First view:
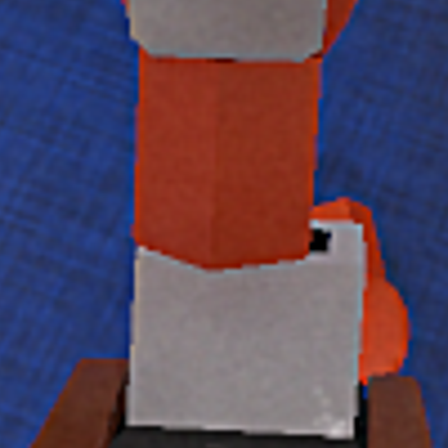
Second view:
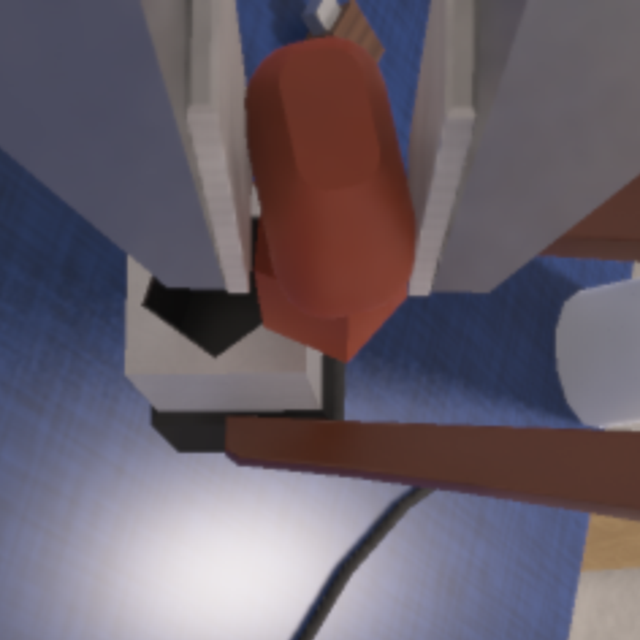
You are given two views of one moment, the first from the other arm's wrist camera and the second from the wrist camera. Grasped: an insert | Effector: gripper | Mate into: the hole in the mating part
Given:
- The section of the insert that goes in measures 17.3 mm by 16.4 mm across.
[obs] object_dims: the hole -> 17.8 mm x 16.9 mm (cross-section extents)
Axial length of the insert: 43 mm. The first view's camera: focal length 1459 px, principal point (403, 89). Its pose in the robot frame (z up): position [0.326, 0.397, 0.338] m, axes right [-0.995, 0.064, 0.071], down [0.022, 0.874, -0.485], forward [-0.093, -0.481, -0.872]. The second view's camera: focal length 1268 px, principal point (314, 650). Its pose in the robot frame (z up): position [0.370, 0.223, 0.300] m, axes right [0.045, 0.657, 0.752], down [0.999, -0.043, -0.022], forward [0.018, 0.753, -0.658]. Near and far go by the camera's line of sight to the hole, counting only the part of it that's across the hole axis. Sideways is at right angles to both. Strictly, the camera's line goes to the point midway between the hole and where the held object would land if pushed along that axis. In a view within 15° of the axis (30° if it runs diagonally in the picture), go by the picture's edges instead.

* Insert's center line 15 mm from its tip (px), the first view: (232, 96)
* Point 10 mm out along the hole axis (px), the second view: (200, 248)
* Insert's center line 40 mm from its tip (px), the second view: (329, 136)
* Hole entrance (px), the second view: (216, 279)
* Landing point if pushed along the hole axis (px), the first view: (224, 264)

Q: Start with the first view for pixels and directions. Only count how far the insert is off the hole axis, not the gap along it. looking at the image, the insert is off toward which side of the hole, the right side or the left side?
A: the left side

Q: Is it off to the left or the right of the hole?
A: left
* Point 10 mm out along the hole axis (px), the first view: (263, 145)
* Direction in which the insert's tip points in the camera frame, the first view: [-0.07, 0.98, 0.19]

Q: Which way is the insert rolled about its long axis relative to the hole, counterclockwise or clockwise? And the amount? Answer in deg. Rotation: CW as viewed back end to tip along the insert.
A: Counterclockwise, 13°

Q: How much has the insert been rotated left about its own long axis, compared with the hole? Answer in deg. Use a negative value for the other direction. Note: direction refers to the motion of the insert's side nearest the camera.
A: -13
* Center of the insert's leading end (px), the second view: (330, 291)
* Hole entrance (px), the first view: (257, 236)
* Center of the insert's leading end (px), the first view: (225, 244)

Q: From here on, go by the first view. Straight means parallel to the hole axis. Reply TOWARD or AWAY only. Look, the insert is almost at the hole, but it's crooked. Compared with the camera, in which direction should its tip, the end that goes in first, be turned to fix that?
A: TOWARD

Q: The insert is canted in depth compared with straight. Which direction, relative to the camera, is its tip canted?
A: Away from the camera

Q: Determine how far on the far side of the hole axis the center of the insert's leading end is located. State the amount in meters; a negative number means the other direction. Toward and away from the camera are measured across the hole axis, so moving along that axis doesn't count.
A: -0.014

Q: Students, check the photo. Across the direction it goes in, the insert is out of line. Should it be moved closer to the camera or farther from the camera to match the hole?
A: Farther
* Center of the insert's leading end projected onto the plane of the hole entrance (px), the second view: (332, 297)

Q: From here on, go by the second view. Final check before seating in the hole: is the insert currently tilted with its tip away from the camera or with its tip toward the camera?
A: It is tilted with its tip 2° away from the camera.

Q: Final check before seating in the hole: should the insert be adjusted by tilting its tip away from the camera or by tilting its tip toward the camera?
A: It should be adjusted by tilting its tip 2° toward the camera.
